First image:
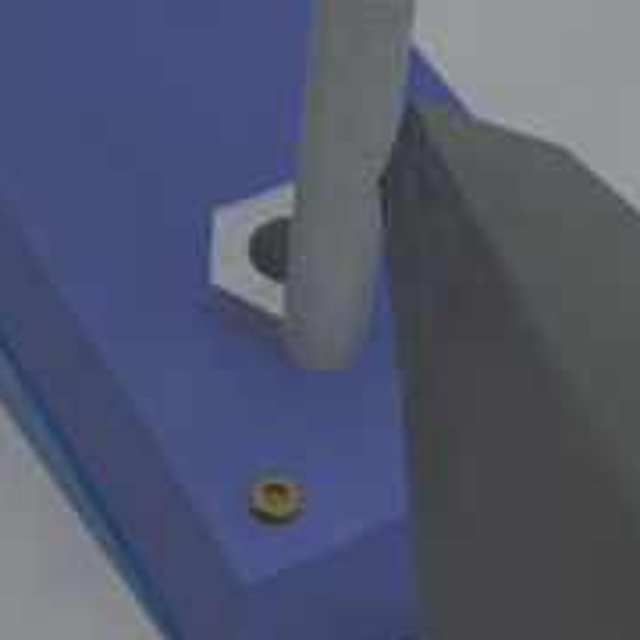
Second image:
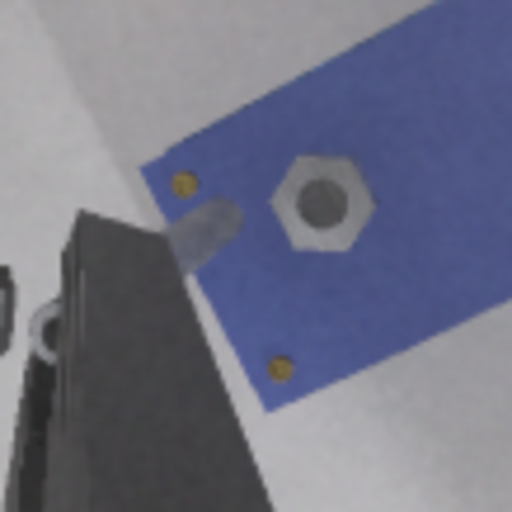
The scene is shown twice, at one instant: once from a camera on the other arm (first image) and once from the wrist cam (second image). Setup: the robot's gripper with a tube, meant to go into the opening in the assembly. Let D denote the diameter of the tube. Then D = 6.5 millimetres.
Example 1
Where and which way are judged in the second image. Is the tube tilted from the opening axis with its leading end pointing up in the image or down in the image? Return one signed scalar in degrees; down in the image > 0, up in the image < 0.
0.0
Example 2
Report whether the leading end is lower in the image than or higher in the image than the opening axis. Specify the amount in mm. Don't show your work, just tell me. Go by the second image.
Lower, 2 mm
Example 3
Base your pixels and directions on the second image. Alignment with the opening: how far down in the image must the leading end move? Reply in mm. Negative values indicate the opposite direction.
-2
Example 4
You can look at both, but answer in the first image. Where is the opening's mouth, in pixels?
(292, 250)
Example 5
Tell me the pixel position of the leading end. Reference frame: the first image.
(322, 335)
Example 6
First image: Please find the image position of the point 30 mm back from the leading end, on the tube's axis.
(359, 48)
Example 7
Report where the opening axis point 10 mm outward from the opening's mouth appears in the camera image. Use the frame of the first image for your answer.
(301, 166)
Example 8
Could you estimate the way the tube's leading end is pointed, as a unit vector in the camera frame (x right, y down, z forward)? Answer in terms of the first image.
[-0.10, 0.65, 0.75]
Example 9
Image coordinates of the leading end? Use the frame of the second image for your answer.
(220, 219)
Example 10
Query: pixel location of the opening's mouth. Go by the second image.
(322, 204)
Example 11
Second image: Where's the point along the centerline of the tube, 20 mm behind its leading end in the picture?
(181, 248)
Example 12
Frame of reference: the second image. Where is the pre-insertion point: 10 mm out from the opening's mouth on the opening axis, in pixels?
(310, 216)
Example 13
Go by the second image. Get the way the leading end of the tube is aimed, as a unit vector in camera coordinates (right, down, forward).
[0.32, -0.11, 0.94]
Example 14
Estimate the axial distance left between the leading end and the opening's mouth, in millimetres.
6 mm
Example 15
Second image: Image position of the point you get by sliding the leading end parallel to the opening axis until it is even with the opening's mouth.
(230, 212)
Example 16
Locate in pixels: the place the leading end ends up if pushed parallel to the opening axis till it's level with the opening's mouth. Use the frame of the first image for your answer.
(316, 381)
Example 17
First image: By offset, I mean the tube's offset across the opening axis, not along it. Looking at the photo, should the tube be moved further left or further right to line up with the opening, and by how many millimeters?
Further left, 3 mm
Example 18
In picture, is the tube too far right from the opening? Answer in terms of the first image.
Yes
